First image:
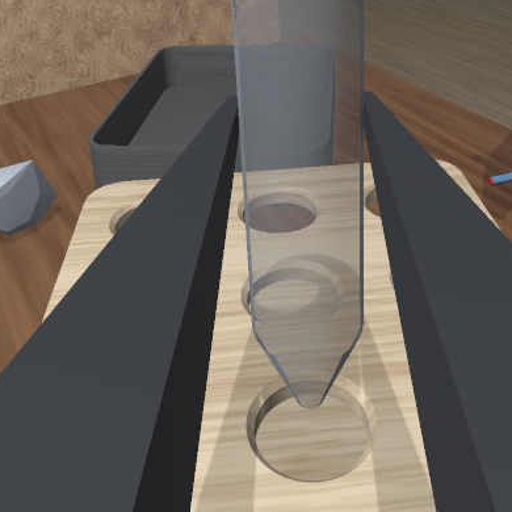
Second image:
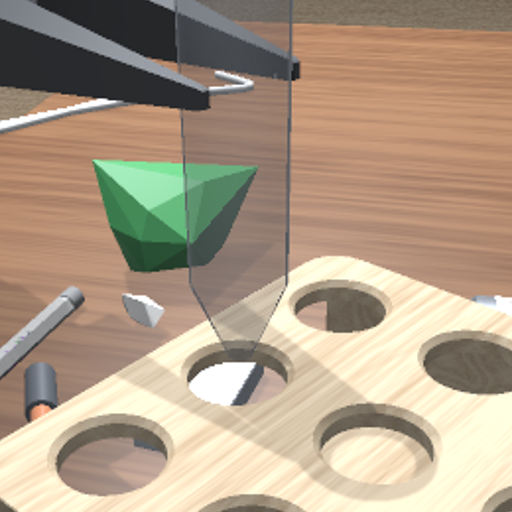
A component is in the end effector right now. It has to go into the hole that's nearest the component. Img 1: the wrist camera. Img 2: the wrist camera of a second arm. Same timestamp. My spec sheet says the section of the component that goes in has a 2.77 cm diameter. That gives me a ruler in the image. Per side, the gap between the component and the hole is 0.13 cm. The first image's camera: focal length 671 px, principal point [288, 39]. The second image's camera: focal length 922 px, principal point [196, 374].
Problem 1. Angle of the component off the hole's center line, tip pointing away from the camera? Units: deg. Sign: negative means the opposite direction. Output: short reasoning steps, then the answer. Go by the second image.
Tip at [240, 354]
50 mm back along its center line: [237, 197]
If it were straight, that would be at [237, 197]
The difference has a component of 0.2 px farther from the camera
At about 1.58 px/mm, that's 0.2 / 1.58 = 0.1 mm
Its tail end leans asin(0.1 / 50) = 0° that way
=> 0

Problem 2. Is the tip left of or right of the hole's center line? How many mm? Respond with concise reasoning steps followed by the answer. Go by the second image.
Tip at [240, 354], hole at [237, 371]
Gap along the axis ≈ 6.4 mm
Pushed straight in, it lands at [240, 372]
Its miss has a component of 3.3 px right
Scale that way ≈ 3.34 px/mm
Offset = 3.3 / 3.34 = 1.0 mm
=> right, 1.0 mm

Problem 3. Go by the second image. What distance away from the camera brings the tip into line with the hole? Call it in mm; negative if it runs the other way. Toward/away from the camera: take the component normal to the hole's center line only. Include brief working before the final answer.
The second image: tip at [240, 354], hole at [237, 371]
The first image: tip at [310, 397], hole at [311, 420]
Let g be the gap along the axis, d the offset away from the second image's camera, and s the offset to the right in the second image
s ≈ 1.0 mm
In the second image it looks 4.8 mm out along the axis: 0.82 g + 0.57 d = 4.8
In the first image it looks 5.2 mm out along the axis: 0.67 g - 0.56 d + 0.49 s = 5.2
Solving: g = 6.4 mm, d = -0.8 mm
=> 0.8
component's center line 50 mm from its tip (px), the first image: [304, 233]
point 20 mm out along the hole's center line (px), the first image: [309, 360]
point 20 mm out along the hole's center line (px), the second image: [236, 314]
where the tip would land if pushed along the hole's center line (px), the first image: [310, 416]
